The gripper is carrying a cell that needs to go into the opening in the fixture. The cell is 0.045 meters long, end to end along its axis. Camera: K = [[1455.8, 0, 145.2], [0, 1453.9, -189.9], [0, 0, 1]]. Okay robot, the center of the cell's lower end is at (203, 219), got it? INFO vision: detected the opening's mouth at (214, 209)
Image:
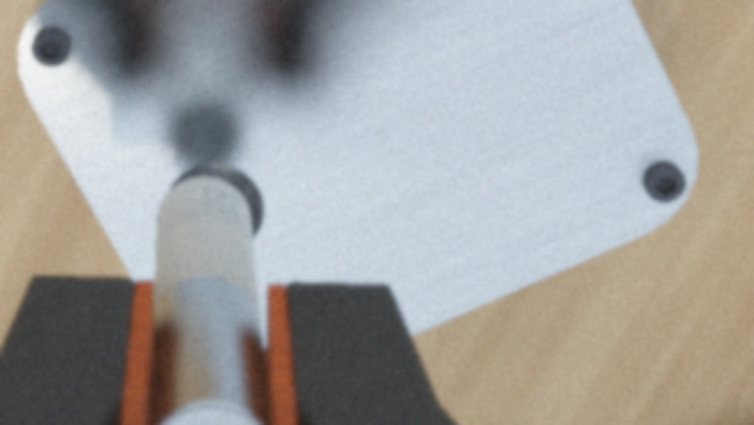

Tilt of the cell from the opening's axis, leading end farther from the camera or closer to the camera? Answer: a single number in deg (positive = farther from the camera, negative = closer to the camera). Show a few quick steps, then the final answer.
Leading end at (203, 219)
30 mm back along its center line: (208, 367)
If it were straight, that would be at (202, 380)
The difference has a component of 13.3 px closer to the camera
At about 9.76 px/mm, that's 13.3 / 9.76 = 1.4 mm
Its rear end leans asin(1.4 / 30) = 3° that way, so its leading end points farther from the camera
Final answer: +3

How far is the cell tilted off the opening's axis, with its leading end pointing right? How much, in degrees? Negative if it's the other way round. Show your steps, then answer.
Leading end at (203, 219)
30 mm back along its center line: (208, 367)
If it were straight, that would be at (202, 380)
The difference has a component of 6.3 px right
At about 10.97 px/mm, that's 6.3 / 10.97 = 0.6 mm
Its rear end leans asin(0.6 / 30) = 1° that way, so its leading end points left
Final answer: -1

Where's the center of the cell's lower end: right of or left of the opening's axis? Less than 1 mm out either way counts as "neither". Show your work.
Leading end at (203, 219), opening at (214, 209)
Gap along the axis ≈ 10.3 mm
Pushed straight in, it lands at (203, 176)
Its miss has a component of 10.6 px left
Scale that way ≈ 8.44 px/mm
Offset = 10.6 / 8.44 = 1.3 mm
Final answer: Left

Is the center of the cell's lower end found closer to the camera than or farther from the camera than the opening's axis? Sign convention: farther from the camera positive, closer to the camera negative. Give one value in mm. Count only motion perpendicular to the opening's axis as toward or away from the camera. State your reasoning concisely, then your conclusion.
Leading end at (203, 219), opening at (214, 209)
Gap along the axis ≈ 10.3 mm
Pushed straight in, it lands at (203, 176)
Its miss has a component of 33.1 px closer to the camera
Scale that way ≈ 7.74 px/mm
Offset = 33.1 / 7.74 = 4.3 mm
Final answer: -4.3

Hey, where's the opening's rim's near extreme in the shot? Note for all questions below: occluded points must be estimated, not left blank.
(214, 163)

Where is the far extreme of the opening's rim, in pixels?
(214, 255)

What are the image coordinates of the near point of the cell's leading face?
(203, 177)

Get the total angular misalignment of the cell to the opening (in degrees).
3
